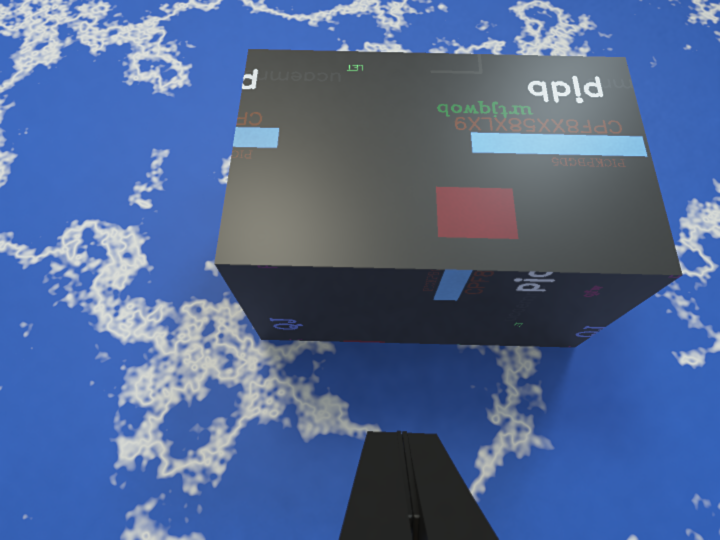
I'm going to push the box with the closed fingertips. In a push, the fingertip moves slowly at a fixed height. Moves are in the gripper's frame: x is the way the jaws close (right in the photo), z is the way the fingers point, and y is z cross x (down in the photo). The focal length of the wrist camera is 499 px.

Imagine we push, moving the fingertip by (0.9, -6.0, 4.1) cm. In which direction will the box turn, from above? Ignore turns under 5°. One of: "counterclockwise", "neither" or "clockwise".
neither

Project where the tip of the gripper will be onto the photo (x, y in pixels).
(432, 187)
